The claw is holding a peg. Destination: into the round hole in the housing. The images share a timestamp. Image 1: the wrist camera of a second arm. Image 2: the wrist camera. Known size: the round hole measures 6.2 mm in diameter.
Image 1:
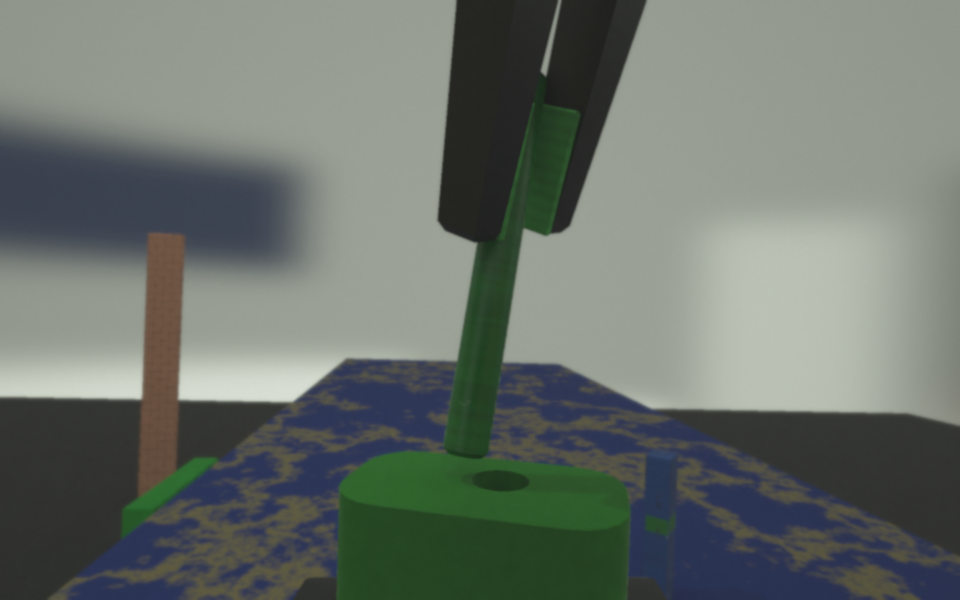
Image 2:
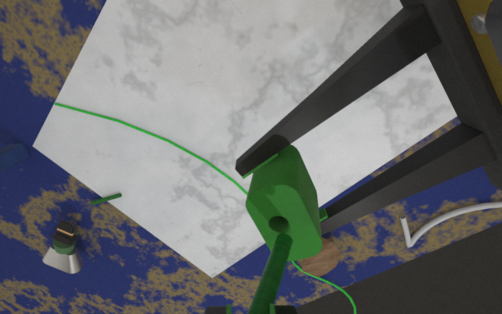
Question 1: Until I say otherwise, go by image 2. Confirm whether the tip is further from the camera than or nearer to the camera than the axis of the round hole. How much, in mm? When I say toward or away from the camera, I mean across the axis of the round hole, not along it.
3.1 mm further
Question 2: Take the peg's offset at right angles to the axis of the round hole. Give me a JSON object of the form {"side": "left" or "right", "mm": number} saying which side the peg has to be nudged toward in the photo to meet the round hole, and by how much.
{"side": "left", "mm": 2.2}
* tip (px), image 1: [464, 454]
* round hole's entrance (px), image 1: [500, 480]
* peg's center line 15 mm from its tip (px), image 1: [487, 314]
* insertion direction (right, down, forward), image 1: [-0.03, 1.00, 0.03]
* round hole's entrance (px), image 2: [278, 224]
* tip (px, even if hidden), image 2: [285, 238]
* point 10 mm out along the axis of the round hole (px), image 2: [276, 249]
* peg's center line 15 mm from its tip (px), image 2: [271, 279]
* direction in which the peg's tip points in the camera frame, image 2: [0.33, -0.44, 0.83]
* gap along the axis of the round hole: 2.5 mm
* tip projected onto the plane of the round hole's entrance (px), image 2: [285, 232]
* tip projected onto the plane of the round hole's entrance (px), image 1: [464, 478]
